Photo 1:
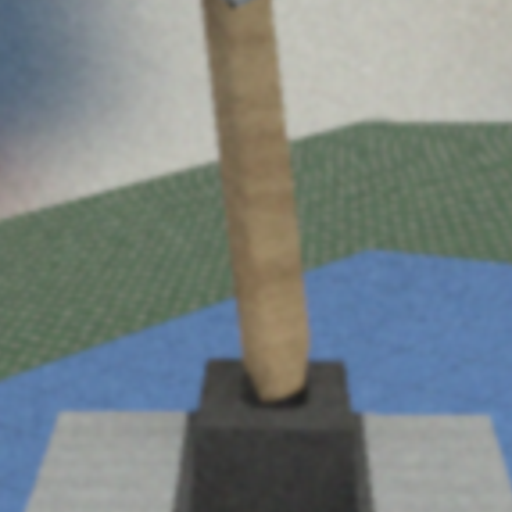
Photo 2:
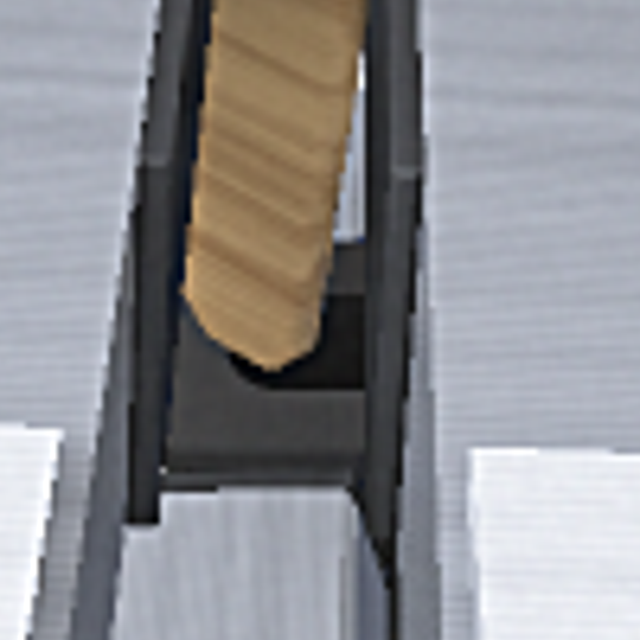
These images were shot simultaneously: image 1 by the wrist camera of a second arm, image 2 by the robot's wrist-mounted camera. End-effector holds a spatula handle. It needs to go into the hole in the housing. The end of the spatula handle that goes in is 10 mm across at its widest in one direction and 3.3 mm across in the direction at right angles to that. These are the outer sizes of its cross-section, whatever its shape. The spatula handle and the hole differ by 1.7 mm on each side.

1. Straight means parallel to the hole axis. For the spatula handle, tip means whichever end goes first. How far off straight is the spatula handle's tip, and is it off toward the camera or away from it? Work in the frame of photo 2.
6°, toward the camera
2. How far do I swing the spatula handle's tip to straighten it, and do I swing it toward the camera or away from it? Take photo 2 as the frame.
6°, away from the camera
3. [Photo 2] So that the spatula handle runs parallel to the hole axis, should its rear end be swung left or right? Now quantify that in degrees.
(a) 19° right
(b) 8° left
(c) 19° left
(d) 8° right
b
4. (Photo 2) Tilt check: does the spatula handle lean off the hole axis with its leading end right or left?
Left
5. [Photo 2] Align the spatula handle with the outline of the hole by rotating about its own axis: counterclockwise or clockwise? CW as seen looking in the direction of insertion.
Counterclockwise
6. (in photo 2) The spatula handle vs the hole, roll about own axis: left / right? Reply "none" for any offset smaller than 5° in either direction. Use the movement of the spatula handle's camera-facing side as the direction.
Left
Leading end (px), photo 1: (282, 392)
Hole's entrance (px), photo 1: (275, 388)
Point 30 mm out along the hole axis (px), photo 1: (278, 83)
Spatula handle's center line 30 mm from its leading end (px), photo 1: (245, 74)
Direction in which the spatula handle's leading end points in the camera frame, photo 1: [0.11, 0.99, 0.11]
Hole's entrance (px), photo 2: (326, 341)
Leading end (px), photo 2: (244, 341)
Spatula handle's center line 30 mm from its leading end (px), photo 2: (279, 74)
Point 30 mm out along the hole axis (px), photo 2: (307, 129)
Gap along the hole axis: 1.4 mm
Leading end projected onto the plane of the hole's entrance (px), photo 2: (246, 349)
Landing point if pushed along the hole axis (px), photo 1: (281, 406)
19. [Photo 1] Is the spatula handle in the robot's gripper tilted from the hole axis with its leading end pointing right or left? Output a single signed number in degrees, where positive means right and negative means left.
7
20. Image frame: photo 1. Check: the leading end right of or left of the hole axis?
Right
